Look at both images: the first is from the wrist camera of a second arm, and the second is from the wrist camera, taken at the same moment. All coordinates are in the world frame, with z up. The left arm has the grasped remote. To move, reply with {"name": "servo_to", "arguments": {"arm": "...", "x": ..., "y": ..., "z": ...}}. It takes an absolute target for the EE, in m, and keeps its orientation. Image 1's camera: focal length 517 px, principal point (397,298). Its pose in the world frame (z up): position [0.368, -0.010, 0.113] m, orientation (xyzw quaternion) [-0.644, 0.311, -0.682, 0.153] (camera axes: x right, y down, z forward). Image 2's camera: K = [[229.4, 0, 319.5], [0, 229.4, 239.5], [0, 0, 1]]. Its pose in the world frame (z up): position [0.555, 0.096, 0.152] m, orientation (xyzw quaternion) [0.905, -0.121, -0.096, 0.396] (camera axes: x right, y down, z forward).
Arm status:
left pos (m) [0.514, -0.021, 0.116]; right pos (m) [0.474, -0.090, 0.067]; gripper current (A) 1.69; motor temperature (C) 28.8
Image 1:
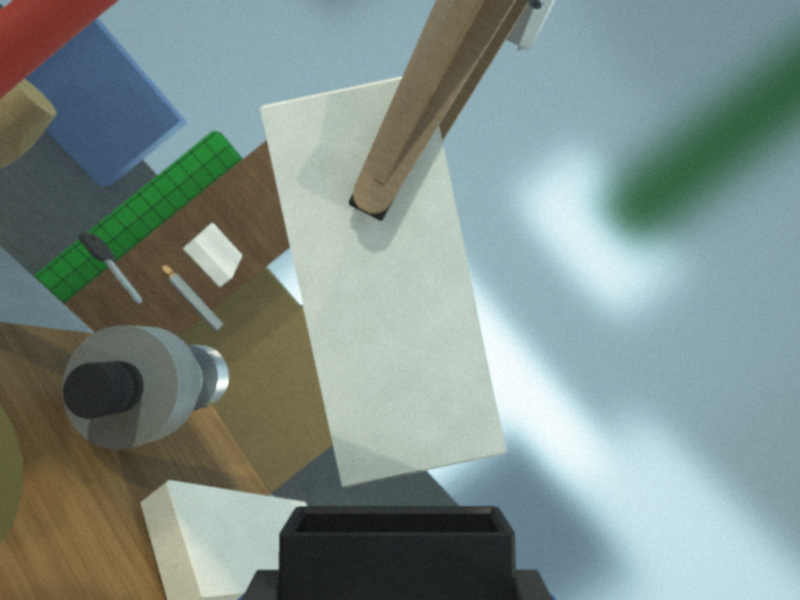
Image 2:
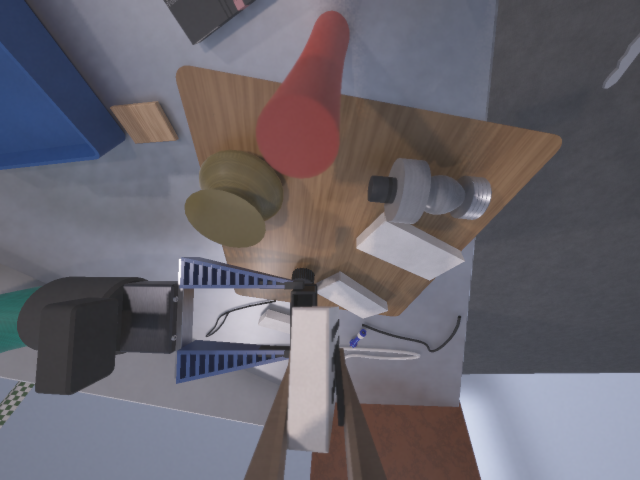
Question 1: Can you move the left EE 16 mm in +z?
{"name": "servo_to", "arguments": {"arm": "left", "x": 0.514, "y": -0.021, "z": 0.132}}
